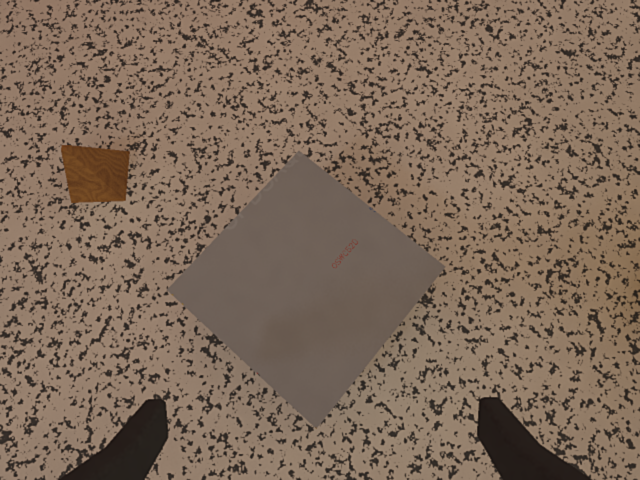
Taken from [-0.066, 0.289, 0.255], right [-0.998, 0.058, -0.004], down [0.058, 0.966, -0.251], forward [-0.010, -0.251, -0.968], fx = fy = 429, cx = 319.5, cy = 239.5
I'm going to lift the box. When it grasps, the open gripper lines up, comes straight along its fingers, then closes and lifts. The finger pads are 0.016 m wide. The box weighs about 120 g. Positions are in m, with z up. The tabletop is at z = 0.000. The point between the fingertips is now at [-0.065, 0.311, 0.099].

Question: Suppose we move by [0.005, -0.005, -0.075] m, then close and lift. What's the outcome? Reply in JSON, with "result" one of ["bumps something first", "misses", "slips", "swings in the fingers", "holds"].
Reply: {"result": "slips"}

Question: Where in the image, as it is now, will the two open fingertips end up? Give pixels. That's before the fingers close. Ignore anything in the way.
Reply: [208, 388] and [414, 386]

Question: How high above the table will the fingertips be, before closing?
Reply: 0.024 m

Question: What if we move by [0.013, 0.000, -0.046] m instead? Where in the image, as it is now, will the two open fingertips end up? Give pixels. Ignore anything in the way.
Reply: [174, 405] and [411, 404]

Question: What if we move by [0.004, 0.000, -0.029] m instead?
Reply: [183, 409] and [443, 407]
